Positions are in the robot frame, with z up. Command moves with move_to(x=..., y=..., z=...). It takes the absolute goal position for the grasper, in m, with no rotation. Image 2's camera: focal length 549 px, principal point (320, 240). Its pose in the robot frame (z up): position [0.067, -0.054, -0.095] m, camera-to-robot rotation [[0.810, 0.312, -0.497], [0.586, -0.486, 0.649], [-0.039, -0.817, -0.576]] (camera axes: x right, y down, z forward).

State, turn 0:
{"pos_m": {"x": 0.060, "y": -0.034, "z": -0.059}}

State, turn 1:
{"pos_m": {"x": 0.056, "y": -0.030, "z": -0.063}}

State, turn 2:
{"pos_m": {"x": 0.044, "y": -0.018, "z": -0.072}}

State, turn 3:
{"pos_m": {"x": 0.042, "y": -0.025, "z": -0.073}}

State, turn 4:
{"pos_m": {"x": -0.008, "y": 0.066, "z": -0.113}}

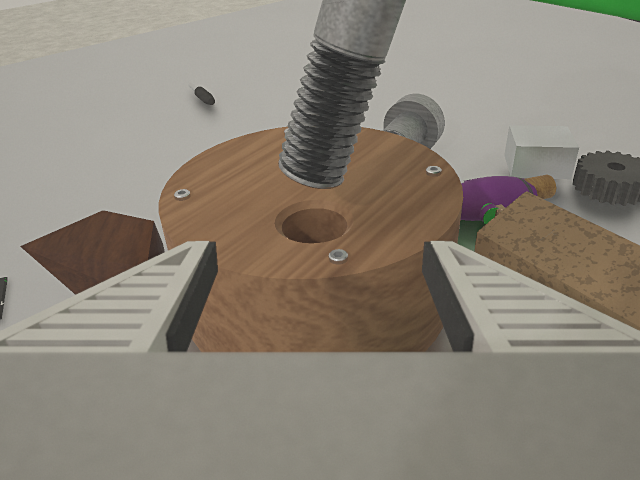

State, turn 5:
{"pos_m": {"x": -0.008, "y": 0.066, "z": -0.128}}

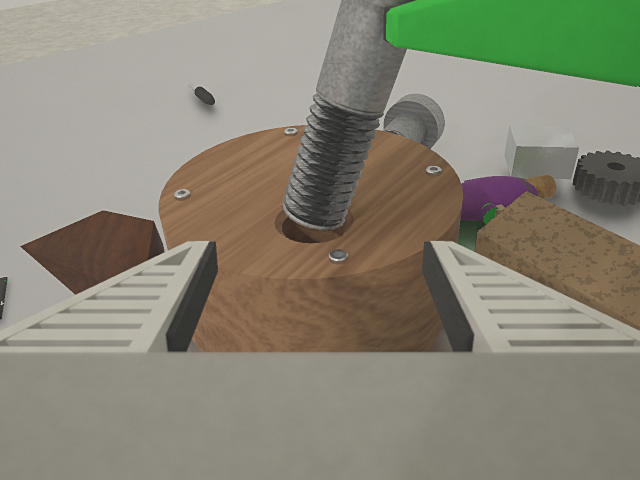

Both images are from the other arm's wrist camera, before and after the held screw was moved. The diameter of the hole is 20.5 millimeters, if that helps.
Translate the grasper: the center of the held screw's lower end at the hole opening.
move_to(x=-0.009, y=0.068, z=-0.131)
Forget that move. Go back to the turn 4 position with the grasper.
move_to(x=-0.008, y=0.066, z=-0.113)
